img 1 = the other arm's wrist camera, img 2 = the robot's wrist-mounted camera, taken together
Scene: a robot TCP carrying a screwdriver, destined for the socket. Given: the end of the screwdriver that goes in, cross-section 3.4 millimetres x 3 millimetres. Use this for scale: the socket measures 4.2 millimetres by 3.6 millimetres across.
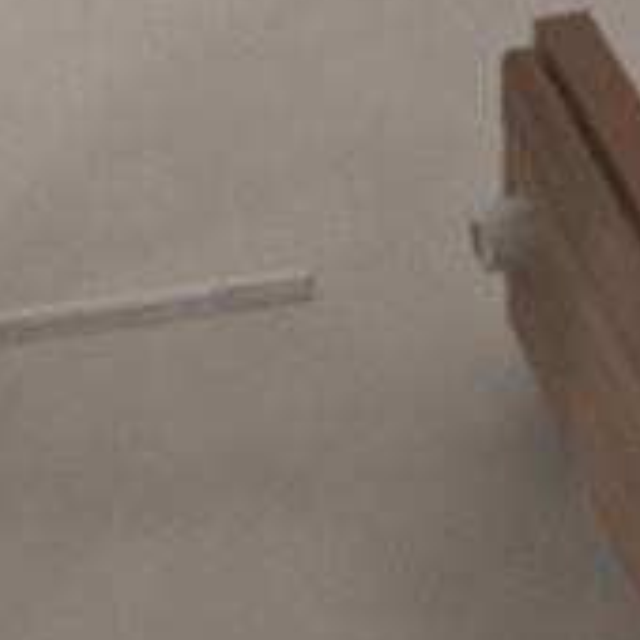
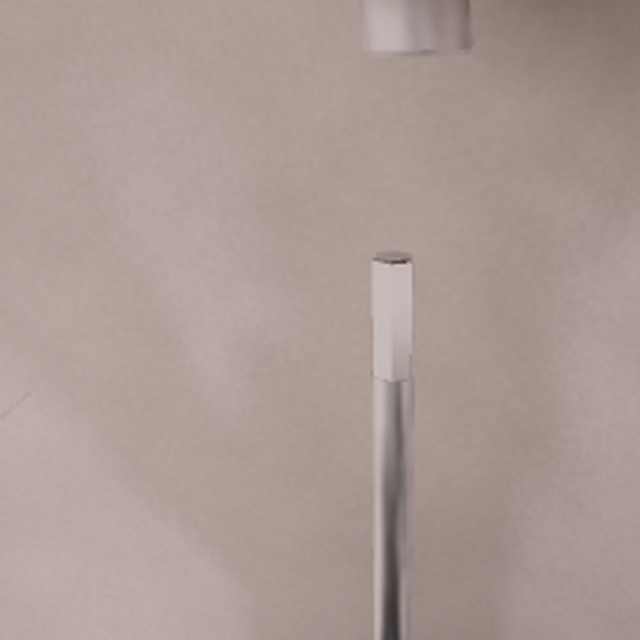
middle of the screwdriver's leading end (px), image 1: [313, 284]
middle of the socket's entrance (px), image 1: [476, 239]
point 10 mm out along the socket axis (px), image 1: [375, 260]
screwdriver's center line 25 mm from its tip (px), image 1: [58, 320]
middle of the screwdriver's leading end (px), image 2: [393, 255]
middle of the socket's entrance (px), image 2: [419, 55]
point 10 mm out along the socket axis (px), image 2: [432, 207]
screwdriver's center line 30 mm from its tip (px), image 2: [393, 578]
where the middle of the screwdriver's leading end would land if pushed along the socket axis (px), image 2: [372, 53]
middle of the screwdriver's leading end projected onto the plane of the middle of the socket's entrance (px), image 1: [461, 254]
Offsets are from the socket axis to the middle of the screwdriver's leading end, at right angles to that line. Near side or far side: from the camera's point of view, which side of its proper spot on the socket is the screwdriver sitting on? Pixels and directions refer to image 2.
Far side
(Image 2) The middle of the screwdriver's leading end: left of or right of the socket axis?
left
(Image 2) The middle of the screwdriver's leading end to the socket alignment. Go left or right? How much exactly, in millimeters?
right, 3.1 mm
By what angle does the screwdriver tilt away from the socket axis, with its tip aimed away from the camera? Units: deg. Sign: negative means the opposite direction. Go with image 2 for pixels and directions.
-4
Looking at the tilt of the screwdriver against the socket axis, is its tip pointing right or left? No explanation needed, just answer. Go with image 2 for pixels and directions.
right
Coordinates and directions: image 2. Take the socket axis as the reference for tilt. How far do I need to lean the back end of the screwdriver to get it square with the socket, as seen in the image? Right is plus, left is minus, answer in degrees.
5°
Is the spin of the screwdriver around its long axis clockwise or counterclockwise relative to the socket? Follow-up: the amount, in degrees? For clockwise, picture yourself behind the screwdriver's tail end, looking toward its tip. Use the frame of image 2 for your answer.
Unclear from this view: somewhere between 2 degrees counterclockwise and 31 degrees counterclockwise. I'd look again from closer, or from another side.
